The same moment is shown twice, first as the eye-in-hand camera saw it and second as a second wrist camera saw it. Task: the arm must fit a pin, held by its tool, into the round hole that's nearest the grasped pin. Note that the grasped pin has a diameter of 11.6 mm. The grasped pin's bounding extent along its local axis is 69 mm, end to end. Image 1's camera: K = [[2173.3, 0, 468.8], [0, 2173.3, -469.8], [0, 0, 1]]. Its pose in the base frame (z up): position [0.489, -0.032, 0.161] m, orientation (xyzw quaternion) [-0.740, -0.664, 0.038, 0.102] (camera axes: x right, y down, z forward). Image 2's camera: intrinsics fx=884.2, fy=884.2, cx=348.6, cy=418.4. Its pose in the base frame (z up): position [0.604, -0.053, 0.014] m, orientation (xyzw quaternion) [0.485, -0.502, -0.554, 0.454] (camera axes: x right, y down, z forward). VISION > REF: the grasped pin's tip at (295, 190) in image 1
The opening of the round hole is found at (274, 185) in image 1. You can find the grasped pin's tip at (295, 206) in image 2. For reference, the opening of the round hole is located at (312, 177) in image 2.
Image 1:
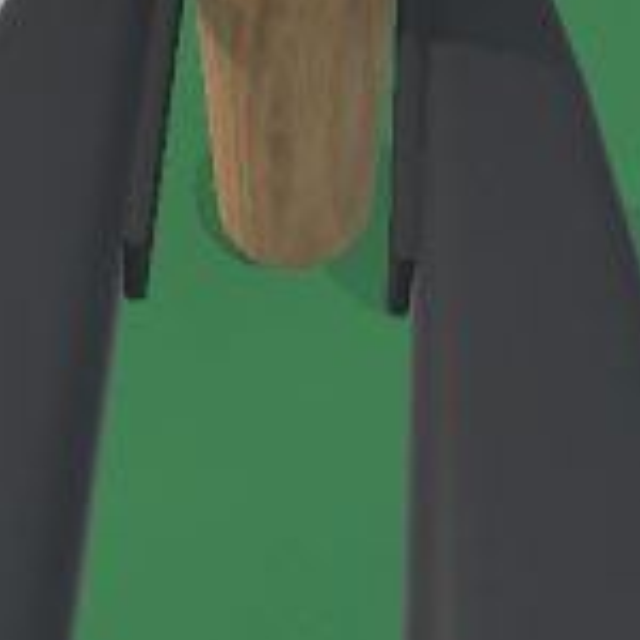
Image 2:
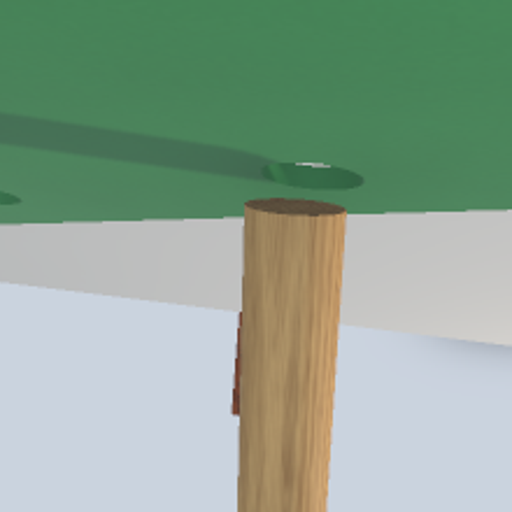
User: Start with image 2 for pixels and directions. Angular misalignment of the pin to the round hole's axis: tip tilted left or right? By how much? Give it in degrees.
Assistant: left, 2°

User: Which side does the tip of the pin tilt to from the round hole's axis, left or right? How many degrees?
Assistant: left, 2°

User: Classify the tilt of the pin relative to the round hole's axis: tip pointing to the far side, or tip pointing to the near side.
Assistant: near side

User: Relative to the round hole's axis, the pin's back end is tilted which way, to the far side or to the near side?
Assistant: far side

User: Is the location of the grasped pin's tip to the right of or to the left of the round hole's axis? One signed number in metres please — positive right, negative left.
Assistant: -0.0016

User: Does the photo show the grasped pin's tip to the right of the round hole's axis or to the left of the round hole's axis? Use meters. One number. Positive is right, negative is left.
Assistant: -0.0016
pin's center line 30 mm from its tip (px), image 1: (295, 55)
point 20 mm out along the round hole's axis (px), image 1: (271, 213)
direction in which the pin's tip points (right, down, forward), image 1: [-0.07, 0.54, 0.84]
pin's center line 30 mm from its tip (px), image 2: (284, 447)
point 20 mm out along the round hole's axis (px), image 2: (298, 353)
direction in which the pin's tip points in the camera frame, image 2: [0.07, -0.92, -0.38]
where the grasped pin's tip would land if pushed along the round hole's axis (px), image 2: (298, 175)
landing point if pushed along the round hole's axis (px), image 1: (295, 185)
